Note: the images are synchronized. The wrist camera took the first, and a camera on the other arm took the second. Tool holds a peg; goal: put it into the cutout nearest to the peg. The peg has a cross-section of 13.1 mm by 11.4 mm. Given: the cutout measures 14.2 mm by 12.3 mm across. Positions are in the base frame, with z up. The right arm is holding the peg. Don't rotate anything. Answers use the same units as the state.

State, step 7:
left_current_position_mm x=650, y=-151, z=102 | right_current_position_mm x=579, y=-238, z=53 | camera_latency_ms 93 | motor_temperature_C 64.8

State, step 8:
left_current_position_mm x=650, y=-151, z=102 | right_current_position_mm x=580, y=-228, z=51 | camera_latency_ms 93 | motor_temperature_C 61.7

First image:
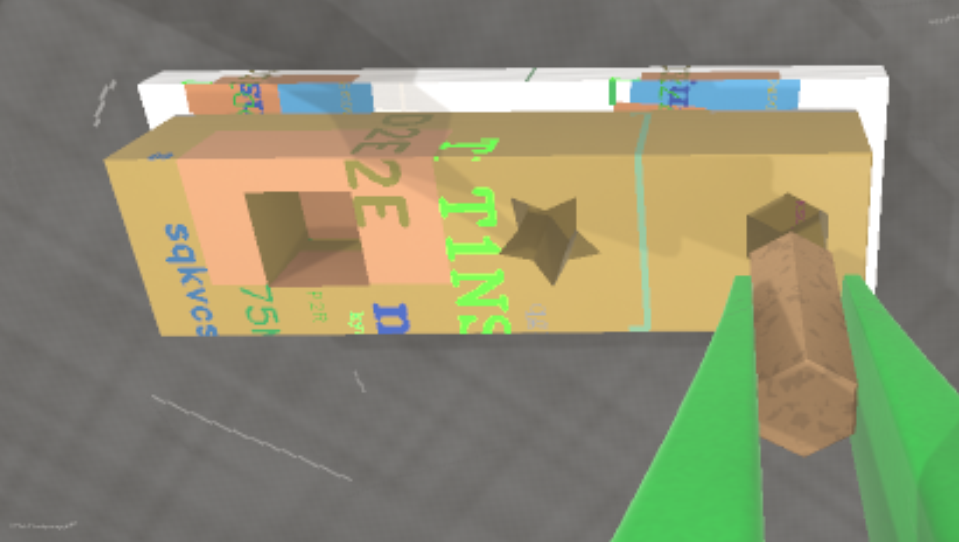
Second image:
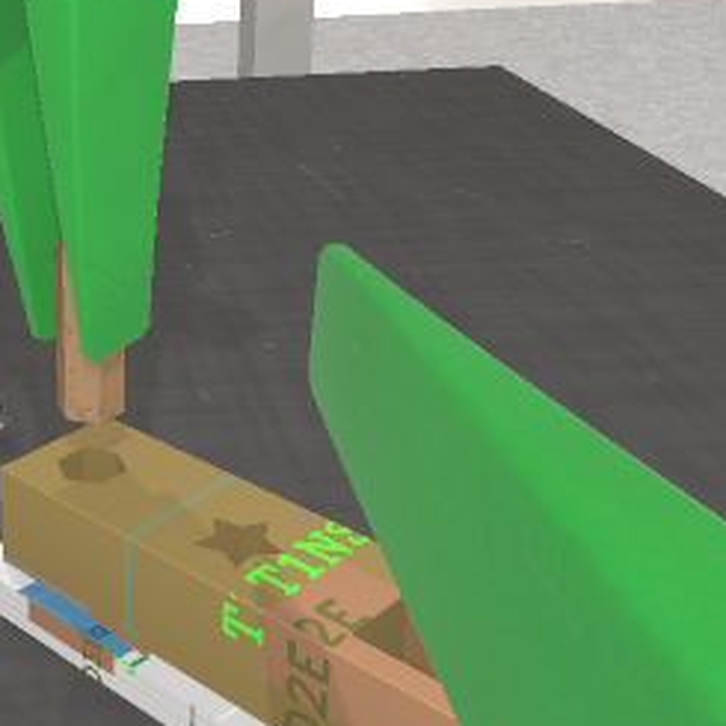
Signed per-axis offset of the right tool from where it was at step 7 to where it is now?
x=1, y=10, z=-2
